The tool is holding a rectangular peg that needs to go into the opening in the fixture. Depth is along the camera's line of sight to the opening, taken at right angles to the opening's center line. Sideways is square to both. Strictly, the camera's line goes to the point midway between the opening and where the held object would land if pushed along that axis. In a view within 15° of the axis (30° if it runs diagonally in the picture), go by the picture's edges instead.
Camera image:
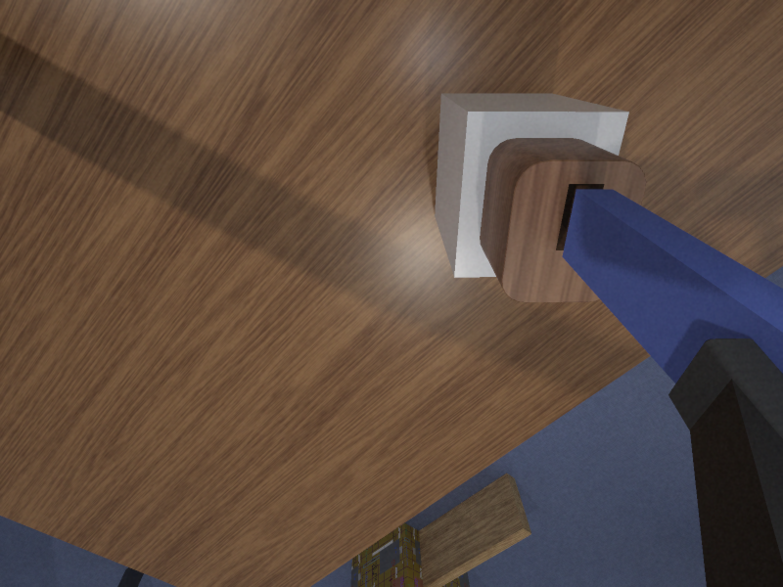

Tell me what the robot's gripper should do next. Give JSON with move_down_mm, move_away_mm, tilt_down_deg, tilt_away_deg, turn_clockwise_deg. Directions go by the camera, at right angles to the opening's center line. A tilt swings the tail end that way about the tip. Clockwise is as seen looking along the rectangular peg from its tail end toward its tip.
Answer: {"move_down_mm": 0.0, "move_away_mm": -0.1, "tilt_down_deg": 0, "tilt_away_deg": 0, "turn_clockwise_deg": 0}
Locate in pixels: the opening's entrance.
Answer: [579, 218]
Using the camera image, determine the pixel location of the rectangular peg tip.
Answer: [586, 224]
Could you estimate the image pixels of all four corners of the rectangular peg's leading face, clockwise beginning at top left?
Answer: [576, 189], [612, 189], [595, 256], [562, 256]
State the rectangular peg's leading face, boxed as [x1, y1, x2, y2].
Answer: [562, 189, 612, 256]
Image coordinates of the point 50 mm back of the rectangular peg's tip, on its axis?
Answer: [660, 285]
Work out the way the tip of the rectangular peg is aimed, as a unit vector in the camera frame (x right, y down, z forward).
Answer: [-0.02, -0.47, 0.88]
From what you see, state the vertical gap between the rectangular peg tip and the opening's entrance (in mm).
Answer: 7 mm
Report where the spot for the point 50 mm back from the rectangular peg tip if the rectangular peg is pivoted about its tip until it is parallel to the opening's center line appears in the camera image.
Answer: [660, 286]
